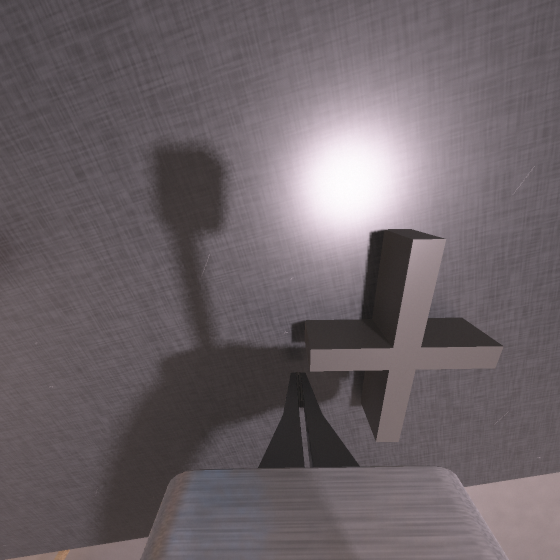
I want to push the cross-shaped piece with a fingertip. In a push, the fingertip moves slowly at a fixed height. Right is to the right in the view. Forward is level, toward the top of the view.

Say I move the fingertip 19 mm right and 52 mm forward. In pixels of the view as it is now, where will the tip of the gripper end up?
[330, 308]

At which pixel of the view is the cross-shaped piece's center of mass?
[392, 342]

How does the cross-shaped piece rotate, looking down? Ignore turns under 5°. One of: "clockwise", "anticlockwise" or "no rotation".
clockwise
